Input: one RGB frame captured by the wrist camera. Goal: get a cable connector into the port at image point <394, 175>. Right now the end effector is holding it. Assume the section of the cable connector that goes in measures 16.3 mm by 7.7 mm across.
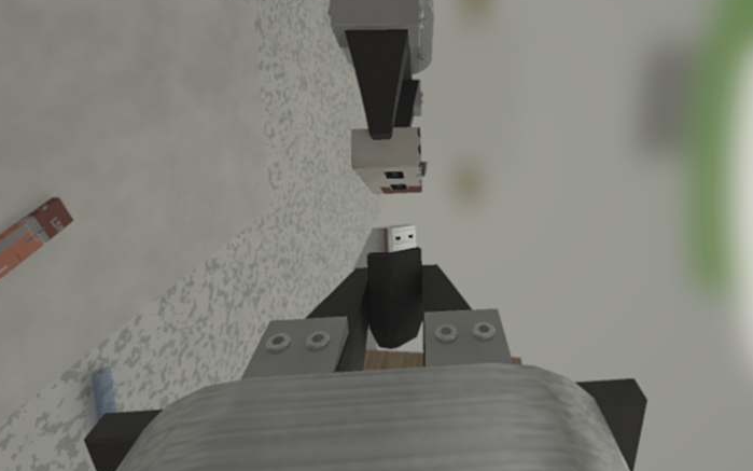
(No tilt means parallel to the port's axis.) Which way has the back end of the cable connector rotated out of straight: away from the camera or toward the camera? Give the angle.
Away from the camera, 6°
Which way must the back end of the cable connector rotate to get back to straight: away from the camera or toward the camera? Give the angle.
Toward the camera, 6°
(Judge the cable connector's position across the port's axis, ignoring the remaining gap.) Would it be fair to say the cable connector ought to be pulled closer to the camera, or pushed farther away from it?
pushed
